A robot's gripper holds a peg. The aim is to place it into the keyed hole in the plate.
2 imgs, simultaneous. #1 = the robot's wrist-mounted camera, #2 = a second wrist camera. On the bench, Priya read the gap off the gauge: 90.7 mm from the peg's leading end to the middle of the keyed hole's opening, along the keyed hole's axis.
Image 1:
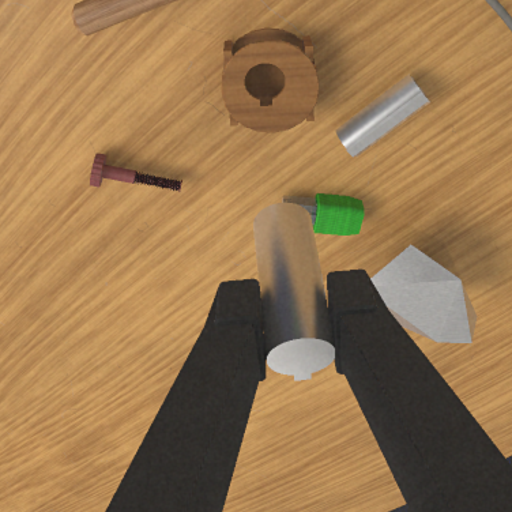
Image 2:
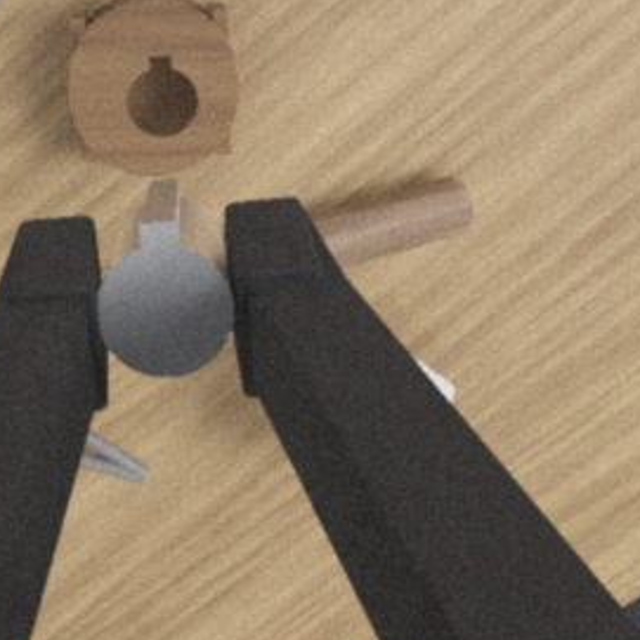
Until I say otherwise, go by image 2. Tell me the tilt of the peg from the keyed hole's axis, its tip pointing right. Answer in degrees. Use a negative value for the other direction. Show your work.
Tip at (170, 247)
30 mm back along its center line: (166, 294)
If it were straight, that would be at (181, 338)
The difference has a component of 15.5 px left
At about 8.95 px/mm, that's 15.5 / 8.95 = 1.7 mm
Its back end leans asin(1.7 / 30) = 3° that way, so its tip points right
So: 3
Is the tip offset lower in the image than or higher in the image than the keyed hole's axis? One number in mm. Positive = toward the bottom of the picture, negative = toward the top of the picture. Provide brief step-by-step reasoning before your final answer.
Tip at (170, 247), keyed hole at (162, 102)
Gap along the axis ≈ 90.7 mm
Pushed straight in, it lands at (153, 102)
Its miss has a component of 0.1 px toward the top of the picture
Scale that way ≈ 4.62 px/mm
Offset = 0.1 / 4.62 = 0.0 mm
So: 0.0
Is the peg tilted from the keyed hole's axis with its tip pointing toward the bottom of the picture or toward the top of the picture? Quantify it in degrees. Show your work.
Tip at (170, 247)
30 mm back along its center line: (166, 294)
If it were straight, that would be at (181, 338)
The difference has a component of 41.7 px toward the top of the picture
At about 8.2 px/mm, that's 41.7 / 8.2 = 5.1 mm
Its back end leans asin(5.1 / 30) = 10° that way, so its tip points toward the bottom of the picture
So: 10° down
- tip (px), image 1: (282, 223)
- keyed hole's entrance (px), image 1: (265, 82)
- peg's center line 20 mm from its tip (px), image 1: (291, 287)
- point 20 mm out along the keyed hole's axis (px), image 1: (266, 103)
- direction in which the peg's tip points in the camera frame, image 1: [-0.09, -0.79, 0.61]
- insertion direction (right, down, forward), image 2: [0.00, -0.34, 0.94]
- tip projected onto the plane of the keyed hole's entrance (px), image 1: (270, 82)
